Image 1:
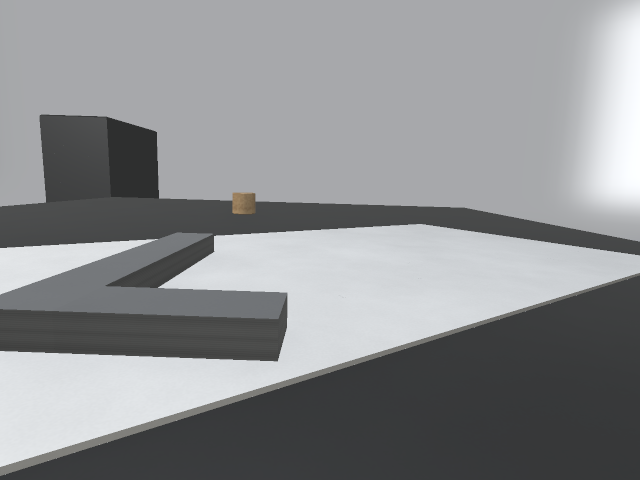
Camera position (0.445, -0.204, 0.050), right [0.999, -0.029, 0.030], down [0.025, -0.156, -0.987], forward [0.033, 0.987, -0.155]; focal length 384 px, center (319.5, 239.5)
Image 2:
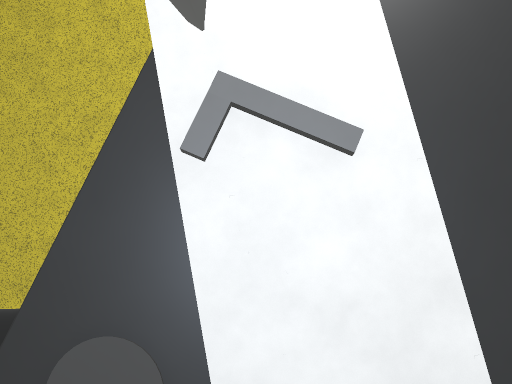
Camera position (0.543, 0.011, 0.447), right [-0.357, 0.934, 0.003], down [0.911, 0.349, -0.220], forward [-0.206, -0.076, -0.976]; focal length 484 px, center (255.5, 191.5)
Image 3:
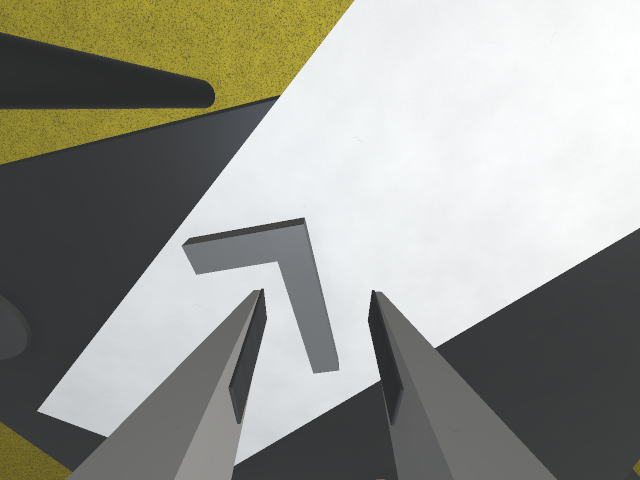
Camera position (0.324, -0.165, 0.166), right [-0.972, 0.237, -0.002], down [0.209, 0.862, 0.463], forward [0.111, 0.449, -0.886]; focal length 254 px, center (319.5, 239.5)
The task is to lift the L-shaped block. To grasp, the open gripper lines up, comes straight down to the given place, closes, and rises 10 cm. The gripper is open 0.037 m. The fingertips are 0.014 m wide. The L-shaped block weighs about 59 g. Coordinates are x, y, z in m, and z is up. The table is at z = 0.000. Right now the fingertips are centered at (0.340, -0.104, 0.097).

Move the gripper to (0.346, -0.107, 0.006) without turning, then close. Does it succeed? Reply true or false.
false

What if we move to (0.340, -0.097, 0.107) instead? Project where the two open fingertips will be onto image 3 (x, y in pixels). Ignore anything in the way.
(267, 342) and (378, 344)

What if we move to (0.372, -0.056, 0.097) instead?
(233, 396) and (314, 397)
